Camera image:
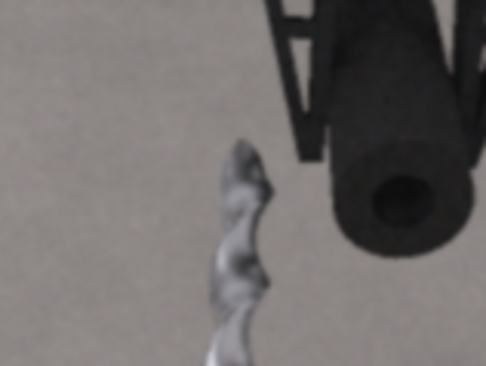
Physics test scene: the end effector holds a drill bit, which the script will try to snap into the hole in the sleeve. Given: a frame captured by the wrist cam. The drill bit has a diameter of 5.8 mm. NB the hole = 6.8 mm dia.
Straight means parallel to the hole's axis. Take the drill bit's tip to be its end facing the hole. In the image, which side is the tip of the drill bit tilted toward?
Right

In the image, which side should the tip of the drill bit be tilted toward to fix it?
Left

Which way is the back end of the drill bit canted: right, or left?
It's canted left.

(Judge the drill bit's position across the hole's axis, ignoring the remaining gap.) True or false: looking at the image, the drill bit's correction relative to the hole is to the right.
True

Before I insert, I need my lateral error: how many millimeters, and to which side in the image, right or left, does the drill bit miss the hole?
15.8 mm, left

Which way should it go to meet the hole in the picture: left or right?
Right

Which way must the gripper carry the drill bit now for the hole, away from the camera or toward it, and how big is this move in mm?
Away from the camera, 6.6 mm.

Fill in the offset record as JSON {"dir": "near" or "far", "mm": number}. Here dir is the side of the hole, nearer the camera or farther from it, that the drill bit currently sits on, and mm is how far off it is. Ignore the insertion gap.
{"dir": "near", "mm": 6.6}
